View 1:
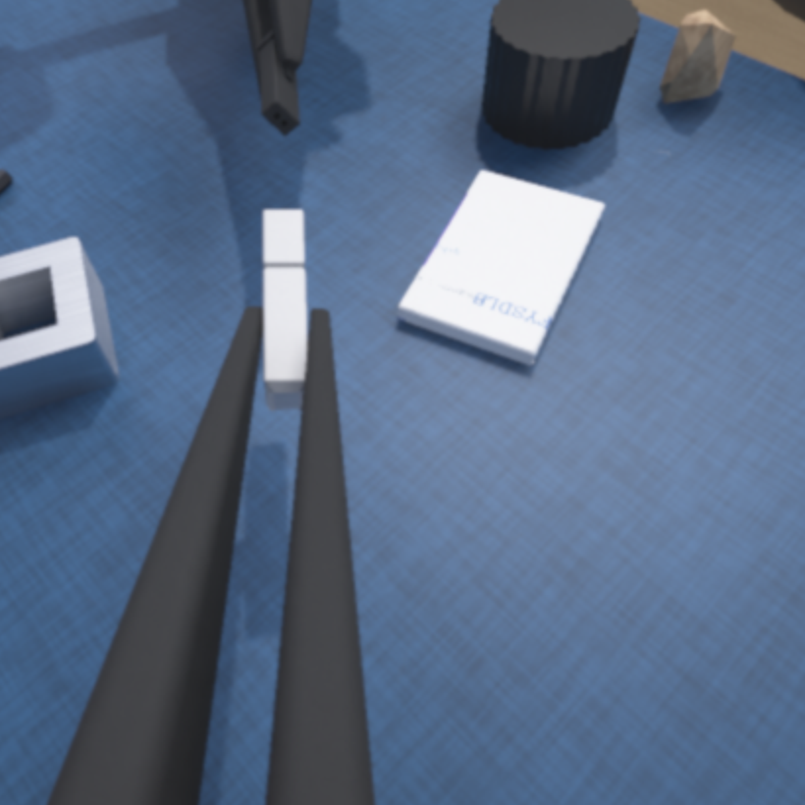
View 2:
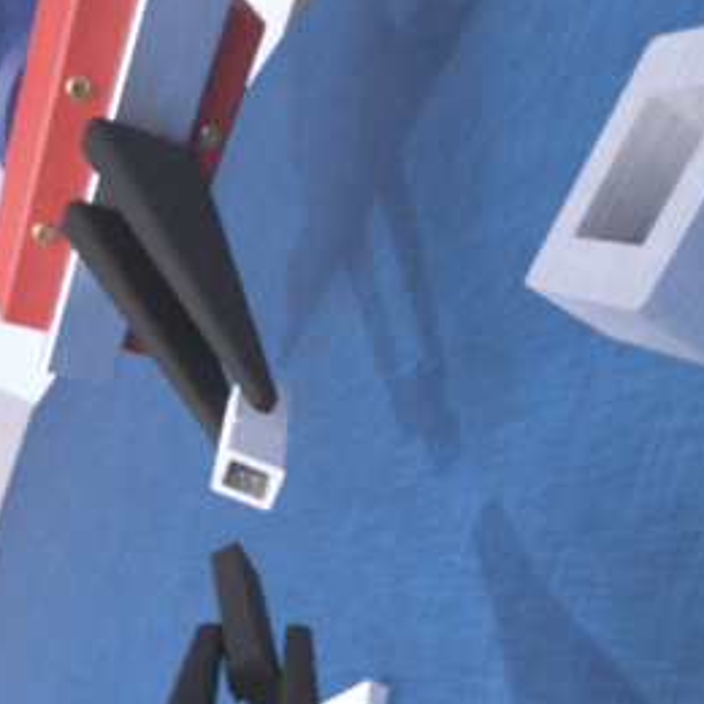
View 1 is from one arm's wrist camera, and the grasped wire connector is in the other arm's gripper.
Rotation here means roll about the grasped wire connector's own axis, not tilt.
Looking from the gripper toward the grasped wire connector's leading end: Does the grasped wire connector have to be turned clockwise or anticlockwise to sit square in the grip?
clockwise
